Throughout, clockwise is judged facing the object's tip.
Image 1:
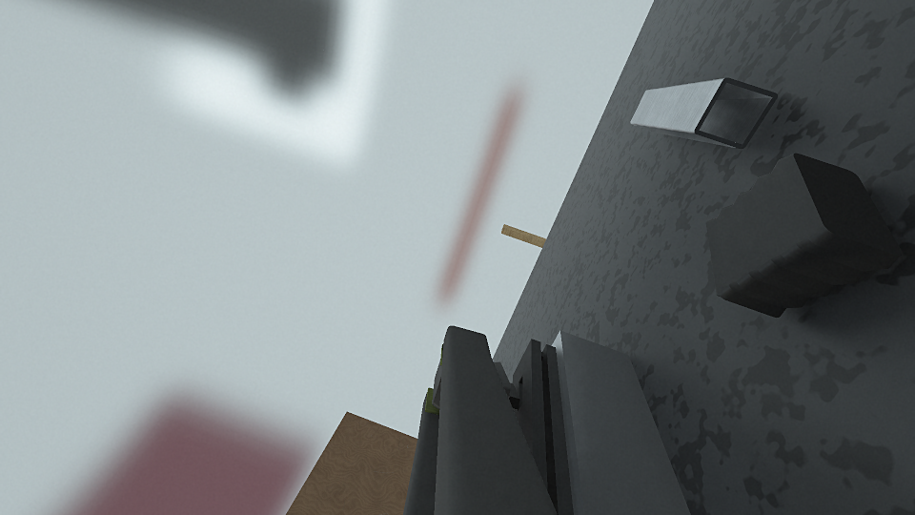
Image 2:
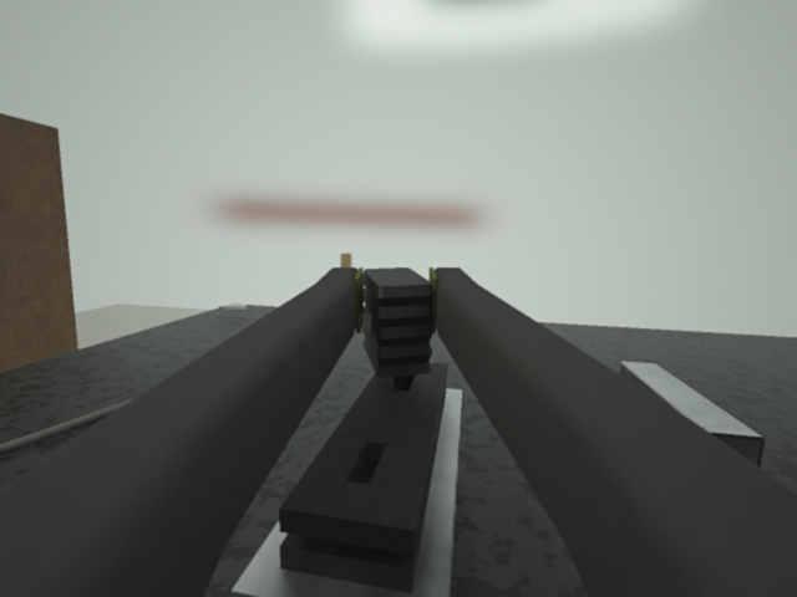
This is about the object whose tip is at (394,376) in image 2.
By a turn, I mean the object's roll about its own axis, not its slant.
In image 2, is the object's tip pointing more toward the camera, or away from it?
away

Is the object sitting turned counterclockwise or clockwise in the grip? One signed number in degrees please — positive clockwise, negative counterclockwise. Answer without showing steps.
+14

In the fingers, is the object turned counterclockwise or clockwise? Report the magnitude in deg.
14° clockwise
